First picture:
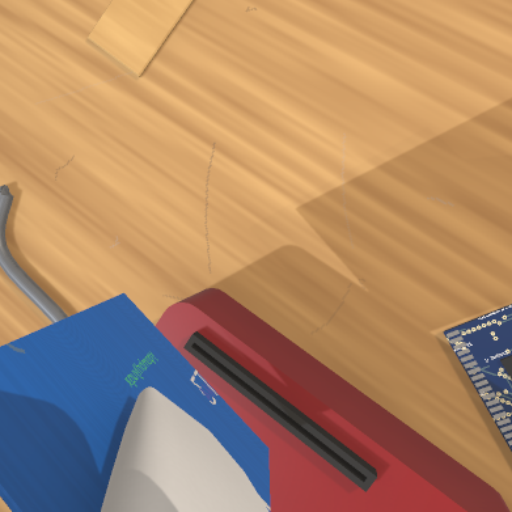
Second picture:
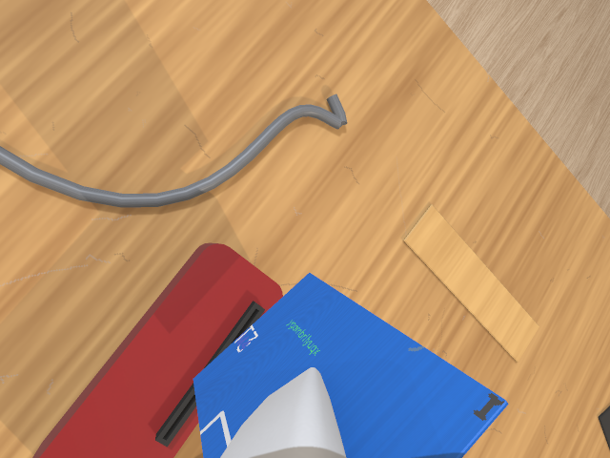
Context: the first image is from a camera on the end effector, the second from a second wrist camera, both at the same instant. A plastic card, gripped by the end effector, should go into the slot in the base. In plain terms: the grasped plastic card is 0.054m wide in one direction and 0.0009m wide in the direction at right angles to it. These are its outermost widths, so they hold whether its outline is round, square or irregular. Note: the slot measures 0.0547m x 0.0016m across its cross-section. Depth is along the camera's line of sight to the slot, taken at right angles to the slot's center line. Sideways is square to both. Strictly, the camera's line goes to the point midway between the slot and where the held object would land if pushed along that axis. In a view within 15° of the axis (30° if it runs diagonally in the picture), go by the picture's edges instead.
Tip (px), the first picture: (192, 368)
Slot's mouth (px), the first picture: (273, 408)
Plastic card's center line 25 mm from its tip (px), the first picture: (177, 398)
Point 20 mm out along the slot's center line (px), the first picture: (262, 437)
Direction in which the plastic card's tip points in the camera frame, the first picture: [0.20, 0.07, 0.98]
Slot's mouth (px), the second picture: (213, 371)
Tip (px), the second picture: (254, 324)
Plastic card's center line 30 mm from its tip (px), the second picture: (277, 362)
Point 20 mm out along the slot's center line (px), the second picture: (220, 392)
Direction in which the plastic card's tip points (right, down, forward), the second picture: [-0.34, -0.12, 0.93]
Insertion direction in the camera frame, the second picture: [-0.34, 0.03, 0.94]
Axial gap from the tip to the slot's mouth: 11.0 mm
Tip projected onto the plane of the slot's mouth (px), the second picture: (247, 318)
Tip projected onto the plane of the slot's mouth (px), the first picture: (203, 358)

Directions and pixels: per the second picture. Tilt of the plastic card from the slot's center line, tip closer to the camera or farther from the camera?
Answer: Closer

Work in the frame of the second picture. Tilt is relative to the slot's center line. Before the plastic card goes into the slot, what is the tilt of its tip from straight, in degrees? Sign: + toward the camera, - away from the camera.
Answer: +7.7°

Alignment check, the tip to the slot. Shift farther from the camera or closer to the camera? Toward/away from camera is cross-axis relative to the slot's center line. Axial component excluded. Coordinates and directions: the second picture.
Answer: Farther

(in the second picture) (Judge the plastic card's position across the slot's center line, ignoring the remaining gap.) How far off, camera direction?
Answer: 9.9 mm too close to the camera.

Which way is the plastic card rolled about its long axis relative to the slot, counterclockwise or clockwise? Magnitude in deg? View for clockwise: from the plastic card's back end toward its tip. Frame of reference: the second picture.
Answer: Clockwise, 11.0°

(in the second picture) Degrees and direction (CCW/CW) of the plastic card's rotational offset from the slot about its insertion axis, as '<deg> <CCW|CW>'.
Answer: 11.0 CW
